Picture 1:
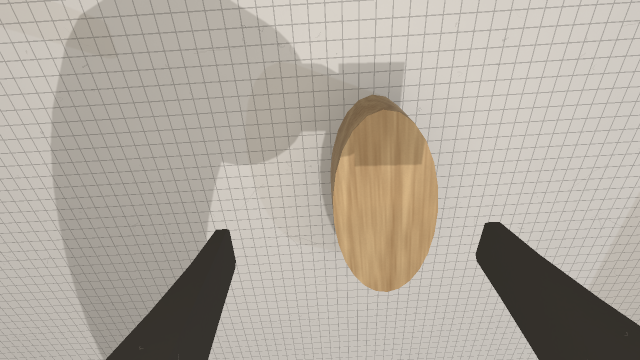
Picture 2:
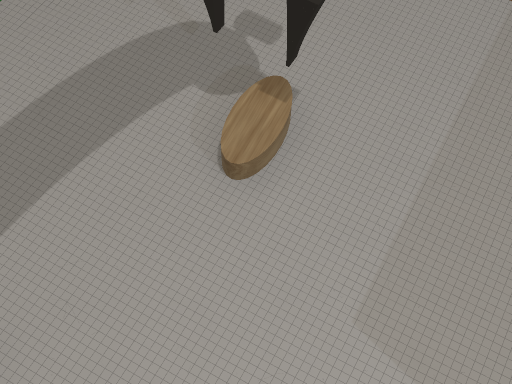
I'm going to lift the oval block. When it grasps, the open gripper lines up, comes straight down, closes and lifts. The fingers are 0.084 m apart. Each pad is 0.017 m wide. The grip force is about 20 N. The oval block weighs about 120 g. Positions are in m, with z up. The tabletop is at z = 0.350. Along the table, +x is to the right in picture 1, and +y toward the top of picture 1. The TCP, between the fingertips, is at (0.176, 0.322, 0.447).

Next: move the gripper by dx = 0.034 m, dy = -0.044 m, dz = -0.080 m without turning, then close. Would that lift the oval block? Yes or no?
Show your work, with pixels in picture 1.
Open fingertips: (325, 214) and (454, 210)
Their height above the table: 0.017 m
Way in: clear.
The fingers overlap it by 0.015 m from their tips.
Width at the pads: 0.061 m
Once gripped, the pads press on it head-on.
Weight: about 120 g
Center of mass: (380, 201), 0.008 m horizontally from the middle of where it's gripped
The pads can hold that.
Answer: Yes

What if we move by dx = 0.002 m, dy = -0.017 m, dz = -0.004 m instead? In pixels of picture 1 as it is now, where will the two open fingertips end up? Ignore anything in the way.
(246, 273) and (466, 267)

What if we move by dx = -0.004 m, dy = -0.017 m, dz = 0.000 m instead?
(228, 281) and (457, 275)

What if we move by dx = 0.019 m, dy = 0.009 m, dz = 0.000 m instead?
(288, 222) and (546, 215)

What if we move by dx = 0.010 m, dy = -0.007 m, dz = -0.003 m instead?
(266, 254) and (498, 248)

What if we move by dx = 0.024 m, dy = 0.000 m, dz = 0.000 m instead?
(304, 245) and (551, 238)

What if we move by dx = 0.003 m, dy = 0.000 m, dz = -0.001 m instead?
(242, 243) and (486, 236)
